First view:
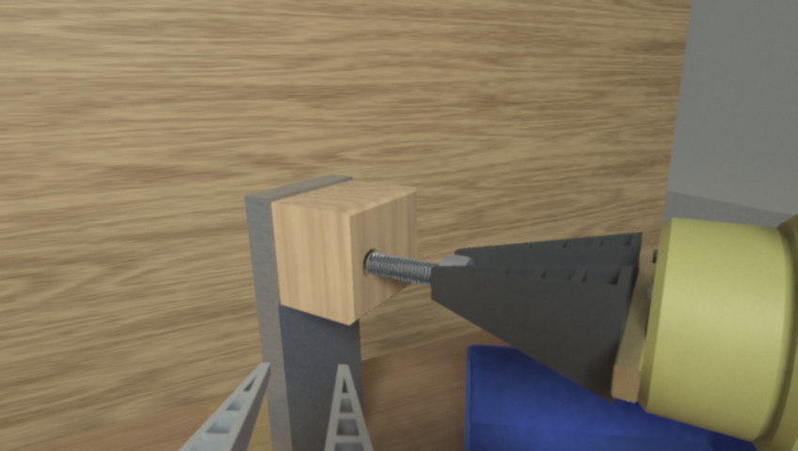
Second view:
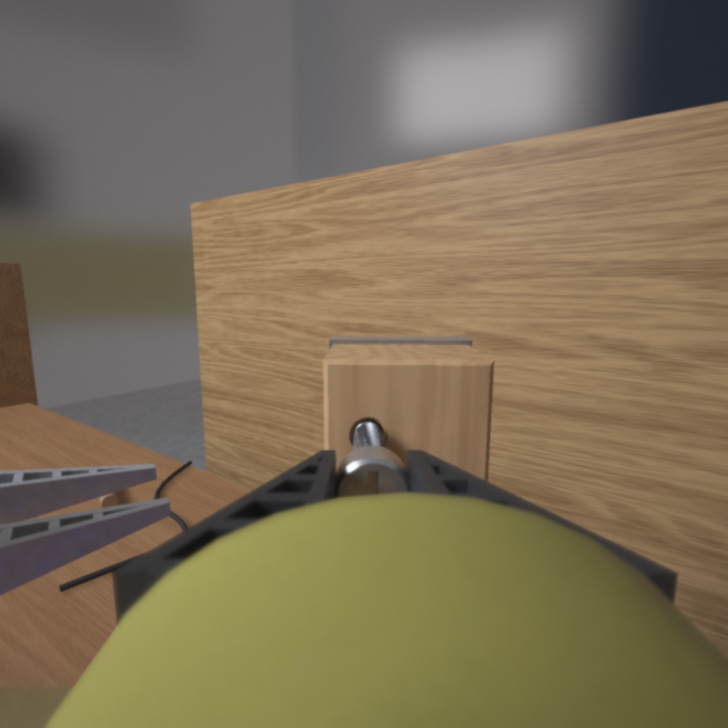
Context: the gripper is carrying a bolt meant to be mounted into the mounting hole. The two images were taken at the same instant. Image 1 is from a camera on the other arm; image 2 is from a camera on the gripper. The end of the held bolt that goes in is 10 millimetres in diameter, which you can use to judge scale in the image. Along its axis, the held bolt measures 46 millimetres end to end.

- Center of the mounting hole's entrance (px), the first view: [371, 263]
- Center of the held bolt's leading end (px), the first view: [371, 262]
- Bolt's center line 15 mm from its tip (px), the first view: [401, 268]
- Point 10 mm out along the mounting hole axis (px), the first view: [390, 267]
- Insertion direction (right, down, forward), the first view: [-0.84, -0.13, 0.53]
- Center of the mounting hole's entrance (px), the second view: [368, 436]
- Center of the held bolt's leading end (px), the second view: [367, 435]
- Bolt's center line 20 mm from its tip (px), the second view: [369, 456]
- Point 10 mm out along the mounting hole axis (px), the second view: [368, 446]
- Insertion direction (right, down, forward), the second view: [0.04, -0.16, 0.99]
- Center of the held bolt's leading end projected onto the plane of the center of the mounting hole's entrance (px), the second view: [367, 434]
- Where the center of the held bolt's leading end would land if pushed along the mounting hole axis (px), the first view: [371, 262]
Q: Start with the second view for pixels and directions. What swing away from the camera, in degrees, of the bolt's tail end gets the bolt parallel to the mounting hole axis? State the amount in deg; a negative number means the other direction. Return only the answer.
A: 0
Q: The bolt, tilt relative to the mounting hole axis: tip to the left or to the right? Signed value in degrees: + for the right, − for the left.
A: -2
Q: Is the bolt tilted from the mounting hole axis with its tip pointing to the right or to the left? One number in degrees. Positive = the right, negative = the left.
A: -2
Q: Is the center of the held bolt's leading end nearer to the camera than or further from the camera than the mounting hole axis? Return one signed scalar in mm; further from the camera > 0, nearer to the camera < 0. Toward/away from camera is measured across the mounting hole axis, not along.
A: 0
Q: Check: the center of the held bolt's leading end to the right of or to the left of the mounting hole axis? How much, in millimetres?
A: 0 mm
